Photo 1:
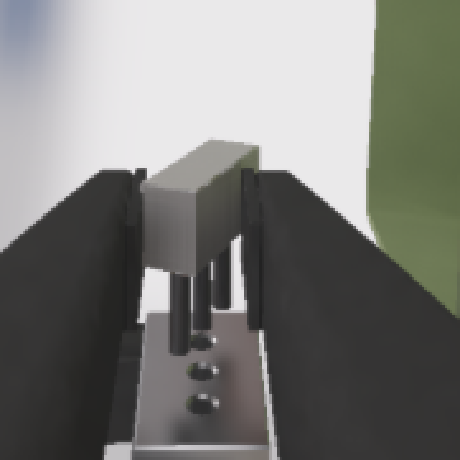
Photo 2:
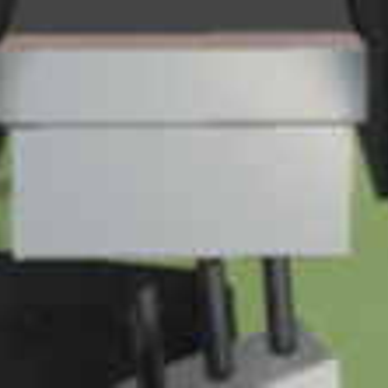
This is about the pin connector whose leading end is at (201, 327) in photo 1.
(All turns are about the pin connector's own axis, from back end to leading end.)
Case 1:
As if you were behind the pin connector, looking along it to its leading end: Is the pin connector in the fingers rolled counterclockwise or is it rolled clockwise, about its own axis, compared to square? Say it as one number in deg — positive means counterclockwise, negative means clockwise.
-25
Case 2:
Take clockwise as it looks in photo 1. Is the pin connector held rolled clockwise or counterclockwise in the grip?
clockwise
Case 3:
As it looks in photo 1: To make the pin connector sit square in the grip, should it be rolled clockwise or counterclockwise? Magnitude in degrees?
25° counterclockwise
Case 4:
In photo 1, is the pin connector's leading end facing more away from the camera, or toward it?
away
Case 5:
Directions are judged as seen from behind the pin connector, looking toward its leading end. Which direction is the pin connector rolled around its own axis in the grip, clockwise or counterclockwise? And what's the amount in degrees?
25° clockwise
